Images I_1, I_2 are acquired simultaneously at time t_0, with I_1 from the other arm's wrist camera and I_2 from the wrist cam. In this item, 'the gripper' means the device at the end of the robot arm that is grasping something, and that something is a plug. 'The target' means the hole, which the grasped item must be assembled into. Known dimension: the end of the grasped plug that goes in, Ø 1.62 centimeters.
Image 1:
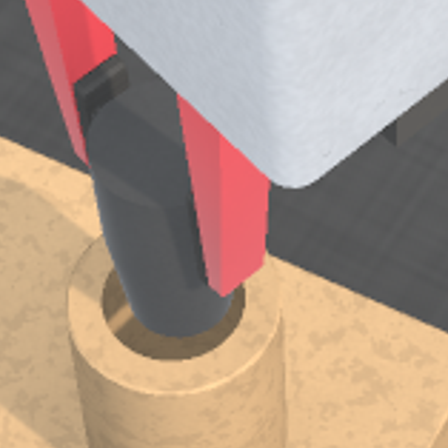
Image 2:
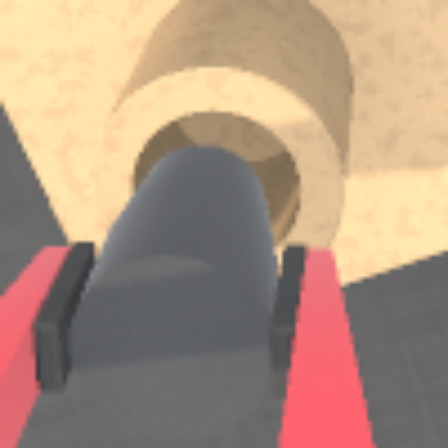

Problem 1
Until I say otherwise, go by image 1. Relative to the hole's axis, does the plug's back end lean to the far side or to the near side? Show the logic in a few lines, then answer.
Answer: If it were straight, the plug would be seen about 31° from end-on
It's seen about 33° from end-on
Its back end leans 33 - 31 = 2° to the far side, so its leading end points to the near side
Final answer: far side

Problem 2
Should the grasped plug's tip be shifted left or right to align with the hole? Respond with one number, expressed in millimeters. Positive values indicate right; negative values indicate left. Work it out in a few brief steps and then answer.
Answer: Leading end at (180, 293), hole at (173, 298)
Gap along the axis ≈ 2.2 mm
Pushed straight in, it lands at (181, 302)
Its miss has a component of 7.4 px right
Scale that way ≈ 8.44 px/mm
Offset = 7.4 / 8.44 = 0.9 mm
Final answer: -0.9
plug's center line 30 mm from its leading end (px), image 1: (165, 144)
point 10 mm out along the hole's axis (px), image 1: (169, 254)
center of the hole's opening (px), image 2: (216, 191)
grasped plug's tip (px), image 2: (203, 202)
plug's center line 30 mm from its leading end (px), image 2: (172, 348)
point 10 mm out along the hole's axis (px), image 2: (205, 231)
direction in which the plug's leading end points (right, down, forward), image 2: [0.01, -0.46, 0.89]
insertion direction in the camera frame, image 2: [0.04, -0.45, 0.89]
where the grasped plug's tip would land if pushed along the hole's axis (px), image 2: (205, 194)
